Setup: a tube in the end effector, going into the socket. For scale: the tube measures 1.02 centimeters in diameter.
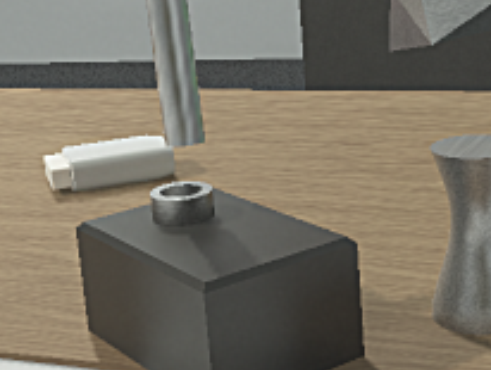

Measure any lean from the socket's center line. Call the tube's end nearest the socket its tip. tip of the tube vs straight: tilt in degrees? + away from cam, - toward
-7°
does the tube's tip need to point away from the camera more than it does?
yes
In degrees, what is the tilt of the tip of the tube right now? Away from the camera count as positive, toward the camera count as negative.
-7°
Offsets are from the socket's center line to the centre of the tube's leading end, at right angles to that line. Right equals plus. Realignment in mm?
-2.3 mm
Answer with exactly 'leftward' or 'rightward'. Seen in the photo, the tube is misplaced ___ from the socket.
rightward
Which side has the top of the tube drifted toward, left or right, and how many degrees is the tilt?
Left, 2°
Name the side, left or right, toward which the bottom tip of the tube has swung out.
right
